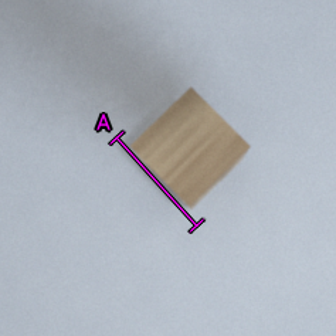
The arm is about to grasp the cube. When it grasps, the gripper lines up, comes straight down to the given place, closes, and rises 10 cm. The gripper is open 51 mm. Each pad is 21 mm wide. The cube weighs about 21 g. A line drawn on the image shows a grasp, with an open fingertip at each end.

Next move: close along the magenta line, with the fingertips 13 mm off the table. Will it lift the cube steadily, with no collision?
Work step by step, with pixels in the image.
Open fingertips: [116, 137] and [196, 225]
Way in: clear.
The fingers overlap it by 20 mm from their tips.
Width at the pads: 32 mm
Once gripped, the pads press on it head-on.
Weight: about 21 g
Center of mass: [191, 153], 15 mm horizontally from the middle of where it's gripped
The pads can hold that.
Answer: Yes.
